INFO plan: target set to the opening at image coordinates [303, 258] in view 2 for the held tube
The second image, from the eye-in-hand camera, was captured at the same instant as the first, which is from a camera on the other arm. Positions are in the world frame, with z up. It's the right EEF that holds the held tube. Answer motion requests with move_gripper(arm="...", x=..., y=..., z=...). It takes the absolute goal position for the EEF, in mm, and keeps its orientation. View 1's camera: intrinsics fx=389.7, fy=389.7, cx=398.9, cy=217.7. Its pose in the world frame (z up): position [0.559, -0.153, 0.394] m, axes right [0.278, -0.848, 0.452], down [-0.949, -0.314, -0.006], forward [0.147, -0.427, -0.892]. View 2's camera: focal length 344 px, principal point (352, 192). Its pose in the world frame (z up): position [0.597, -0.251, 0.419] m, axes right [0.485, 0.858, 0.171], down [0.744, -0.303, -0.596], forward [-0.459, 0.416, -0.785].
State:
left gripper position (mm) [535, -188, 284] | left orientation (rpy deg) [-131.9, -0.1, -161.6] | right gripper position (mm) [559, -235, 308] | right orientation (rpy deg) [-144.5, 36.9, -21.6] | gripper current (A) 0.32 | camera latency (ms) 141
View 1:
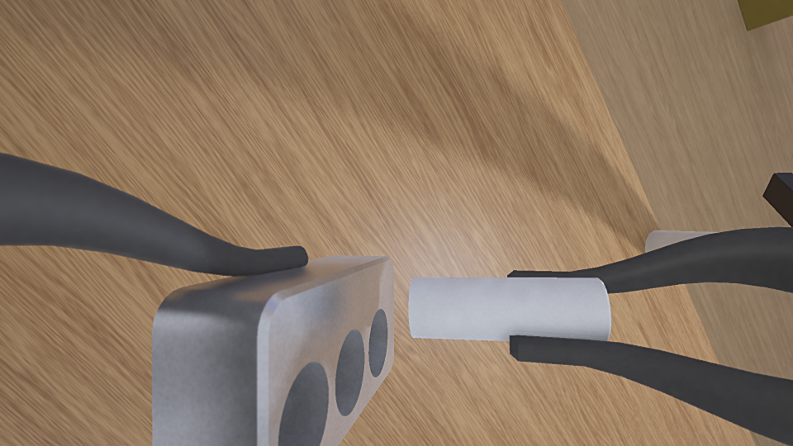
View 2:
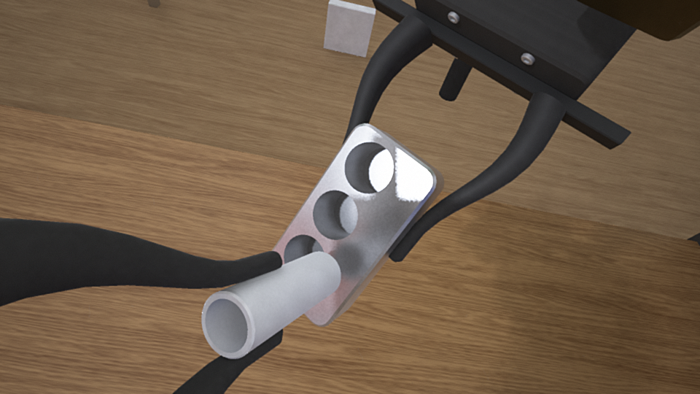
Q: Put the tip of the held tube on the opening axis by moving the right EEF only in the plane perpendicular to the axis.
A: move_gripper(arm="right", x=548, y=-244, z=302)
